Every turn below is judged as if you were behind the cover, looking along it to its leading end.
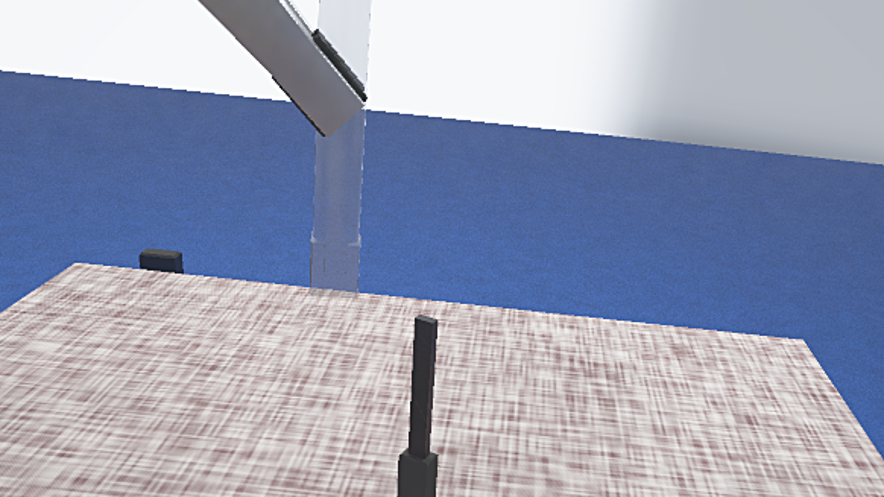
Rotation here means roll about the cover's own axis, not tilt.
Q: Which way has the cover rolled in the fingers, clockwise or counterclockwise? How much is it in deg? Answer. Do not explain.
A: 3 degrees clockwise
